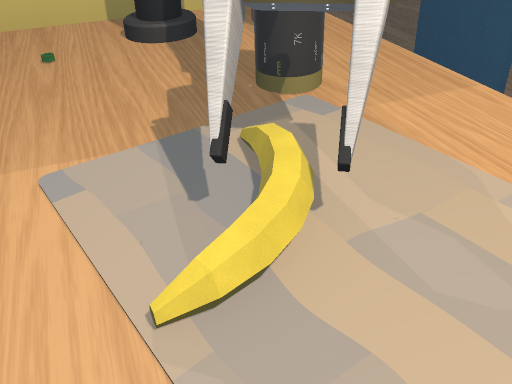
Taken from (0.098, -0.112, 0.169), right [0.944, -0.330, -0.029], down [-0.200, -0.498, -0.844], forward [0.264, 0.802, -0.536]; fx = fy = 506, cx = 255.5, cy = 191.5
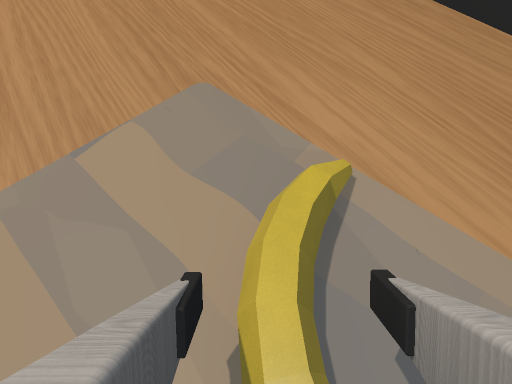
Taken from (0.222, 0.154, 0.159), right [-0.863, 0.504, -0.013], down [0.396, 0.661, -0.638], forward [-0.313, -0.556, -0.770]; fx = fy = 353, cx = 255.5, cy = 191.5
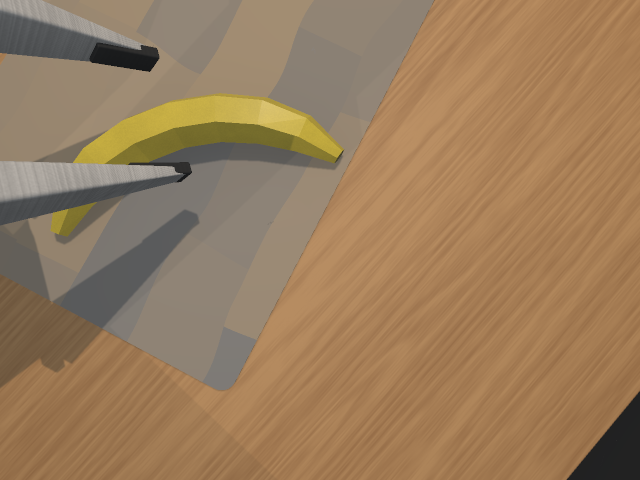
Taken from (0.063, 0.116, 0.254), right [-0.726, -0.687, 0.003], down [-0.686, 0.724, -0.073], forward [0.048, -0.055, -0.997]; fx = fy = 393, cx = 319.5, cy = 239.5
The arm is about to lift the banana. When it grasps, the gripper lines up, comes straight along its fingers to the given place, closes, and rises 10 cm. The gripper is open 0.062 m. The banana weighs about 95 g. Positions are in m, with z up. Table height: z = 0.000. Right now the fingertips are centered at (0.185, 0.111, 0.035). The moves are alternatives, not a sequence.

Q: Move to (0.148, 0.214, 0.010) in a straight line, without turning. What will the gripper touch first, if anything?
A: The banana

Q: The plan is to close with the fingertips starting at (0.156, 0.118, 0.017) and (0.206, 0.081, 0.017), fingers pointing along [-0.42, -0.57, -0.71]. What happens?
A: It's held firmly, and lifts cleanly.

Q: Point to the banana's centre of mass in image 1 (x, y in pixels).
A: (267, 195)

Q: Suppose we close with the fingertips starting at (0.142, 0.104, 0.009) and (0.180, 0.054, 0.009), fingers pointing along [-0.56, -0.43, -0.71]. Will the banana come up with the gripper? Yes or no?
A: Yes

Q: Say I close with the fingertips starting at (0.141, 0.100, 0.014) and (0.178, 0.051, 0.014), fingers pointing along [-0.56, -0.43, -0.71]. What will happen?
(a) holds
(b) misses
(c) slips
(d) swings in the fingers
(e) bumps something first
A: a
